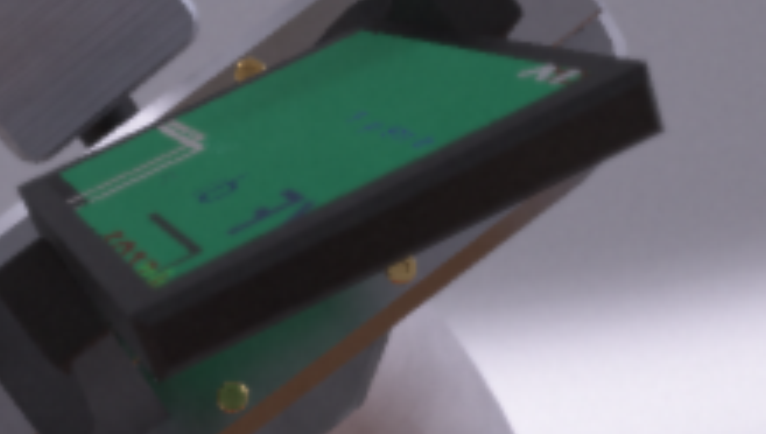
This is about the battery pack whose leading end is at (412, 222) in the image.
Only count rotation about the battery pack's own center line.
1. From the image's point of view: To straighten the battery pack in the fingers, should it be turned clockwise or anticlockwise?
Anticlockwise
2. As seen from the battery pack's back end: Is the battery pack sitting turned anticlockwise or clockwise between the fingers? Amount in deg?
Anticlockwise, 11 deg
